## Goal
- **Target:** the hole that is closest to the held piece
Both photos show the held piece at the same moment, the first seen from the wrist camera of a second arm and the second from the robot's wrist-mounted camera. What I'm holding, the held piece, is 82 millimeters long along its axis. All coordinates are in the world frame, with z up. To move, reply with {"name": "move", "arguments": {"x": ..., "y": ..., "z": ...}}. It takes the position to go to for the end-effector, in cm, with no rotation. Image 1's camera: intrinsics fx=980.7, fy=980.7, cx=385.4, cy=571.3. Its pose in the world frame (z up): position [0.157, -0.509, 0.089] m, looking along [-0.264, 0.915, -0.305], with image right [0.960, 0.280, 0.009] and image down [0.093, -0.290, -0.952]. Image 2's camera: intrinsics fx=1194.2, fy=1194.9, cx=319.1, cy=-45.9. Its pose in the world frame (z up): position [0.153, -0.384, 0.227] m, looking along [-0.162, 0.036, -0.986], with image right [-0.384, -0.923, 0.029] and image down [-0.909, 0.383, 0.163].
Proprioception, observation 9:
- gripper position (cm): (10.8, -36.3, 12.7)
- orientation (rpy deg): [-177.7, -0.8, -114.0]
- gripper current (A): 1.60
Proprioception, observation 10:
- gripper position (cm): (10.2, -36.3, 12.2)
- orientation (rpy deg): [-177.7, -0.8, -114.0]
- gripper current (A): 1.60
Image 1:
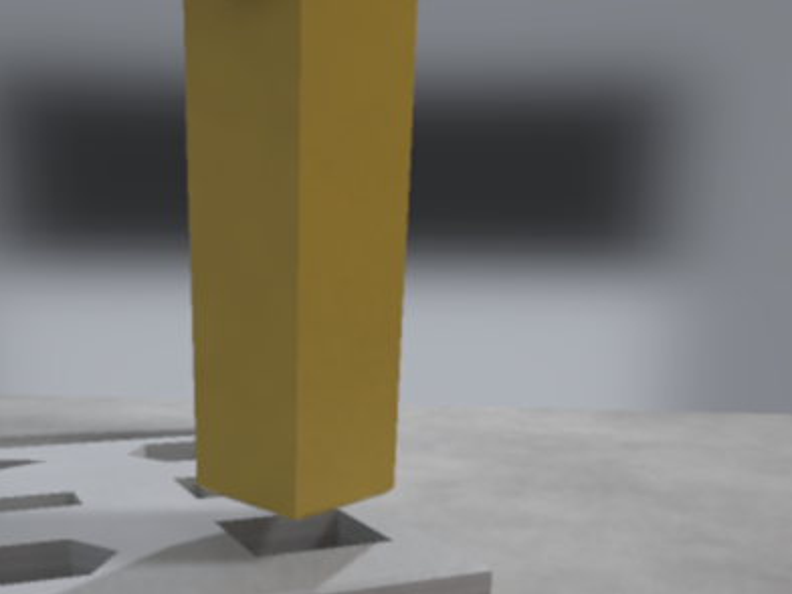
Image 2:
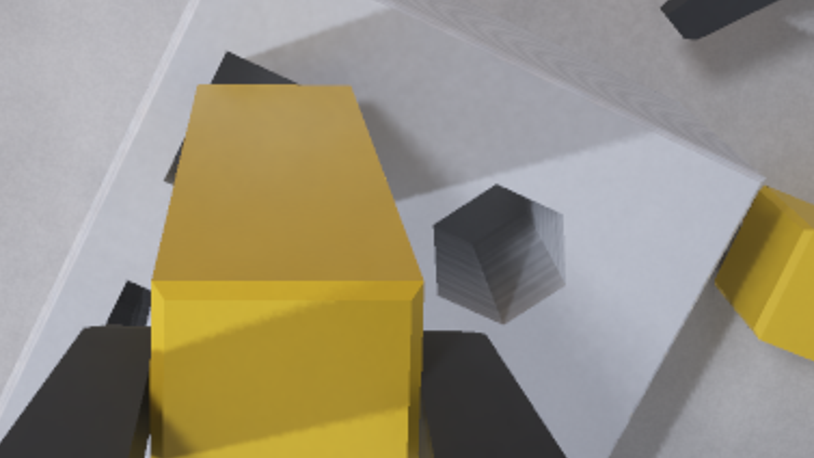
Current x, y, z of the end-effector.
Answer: (10.2, -36.3, 12.2)
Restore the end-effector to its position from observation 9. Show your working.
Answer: Now at (10.2, -36.3, 12.2)
Move by (0.6, 0.0, 0.5)
x: 10.2 + 0.6 = 10.8
y: -36.3 + 0.0 = -36.3
z: 12.2 + 0.5 = 12.7
So: {"name": "move", "arguments": {"x": 10.8, "y": -36.3, "z": 12.7}}
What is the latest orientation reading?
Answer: [-177.7, -0.8, -114.0]
